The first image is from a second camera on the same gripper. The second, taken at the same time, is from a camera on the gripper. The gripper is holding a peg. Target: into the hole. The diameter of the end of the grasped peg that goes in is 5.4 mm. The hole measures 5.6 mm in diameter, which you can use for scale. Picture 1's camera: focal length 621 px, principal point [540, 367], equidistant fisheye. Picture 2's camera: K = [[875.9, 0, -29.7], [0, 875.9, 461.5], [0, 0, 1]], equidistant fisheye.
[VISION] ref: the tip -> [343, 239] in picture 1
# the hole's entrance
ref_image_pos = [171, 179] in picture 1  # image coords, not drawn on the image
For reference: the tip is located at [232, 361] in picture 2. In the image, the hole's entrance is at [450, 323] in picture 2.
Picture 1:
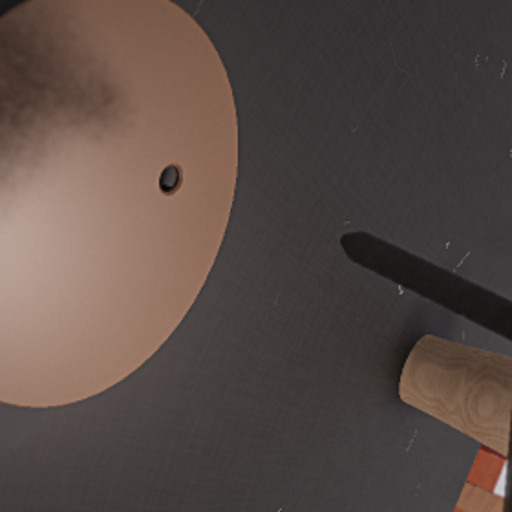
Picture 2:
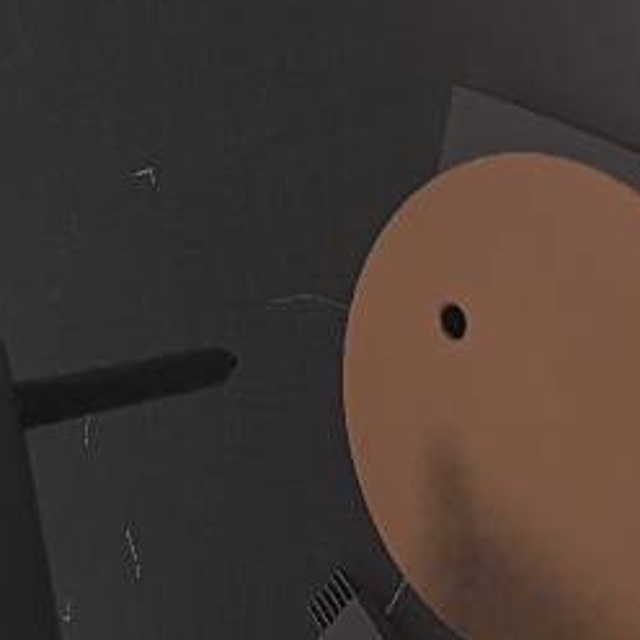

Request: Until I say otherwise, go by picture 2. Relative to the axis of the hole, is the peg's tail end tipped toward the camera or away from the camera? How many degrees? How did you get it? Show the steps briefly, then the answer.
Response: Tip at [232, 361]
30 mm back along its center line: [29, 403]
If it were straight, that would be at [15, 403]
The difference has a component of 11.4 px toward the camera
At about 3.47 px/mm, that's 11.4 / 3.47 = 3.3 mm
Its tail end leans asin(3.3 / 30) = 6° that way, so its tip points away from the camera
Answer: Toward, 6 deg
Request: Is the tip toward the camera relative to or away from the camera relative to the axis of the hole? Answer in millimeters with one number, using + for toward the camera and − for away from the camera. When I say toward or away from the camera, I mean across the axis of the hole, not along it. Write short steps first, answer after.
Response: Picture 2: tip at [232, 361], hole at [450, 323]
Picture 1: tip at [343, 239], hole at [171, 179]
Let g be the gap along the axis, d the offset away from picture 2's camera, and s the offset downward in picture 2
s ≈ -0.3 mm
In picture 2 it looks 28.0 mm out along the axis: 0.63 g + 0.77 d = 28.0
In picture 1 it looks 0.9 mm across the axis (down is positive): -0.99 d - 0.13 s = 0.9
Solving: g = 45.5 mm, d = -0.9 mm
Answer: 0.9
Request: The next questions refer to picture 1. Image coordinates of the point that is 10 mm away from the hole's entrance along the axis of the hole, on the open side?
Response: [202, 188]
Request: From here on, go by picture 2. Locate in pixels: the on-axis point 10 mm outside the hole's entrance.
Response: [410, 330]
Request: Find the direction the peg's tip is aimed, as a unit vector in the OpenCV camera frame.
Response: [0.89, -0.21, 0.41]
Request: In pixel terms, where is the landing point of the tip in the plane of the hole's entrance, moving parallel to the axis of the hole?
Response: [454, 320]
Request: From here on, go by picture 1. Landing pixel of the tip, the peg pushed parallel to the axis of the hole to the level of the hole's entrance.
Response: [170, 183]
